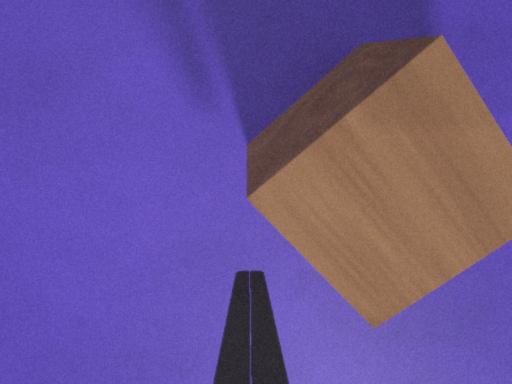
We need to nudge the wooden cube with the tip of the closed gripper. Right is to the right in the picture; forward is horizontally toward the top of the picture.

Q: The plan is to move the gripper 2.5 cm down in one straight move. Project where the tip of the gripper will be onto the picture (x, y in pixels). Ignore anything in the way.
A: (249, 242)

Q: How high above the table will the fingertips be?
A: 1.5 cm

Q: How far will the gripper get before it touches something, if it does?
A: All the way

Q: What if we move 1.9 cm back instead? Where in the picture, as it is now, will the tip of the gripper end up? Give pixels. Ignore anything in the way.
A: (250, 315)

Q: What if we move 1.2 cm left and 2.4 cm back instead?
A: (221, 324)
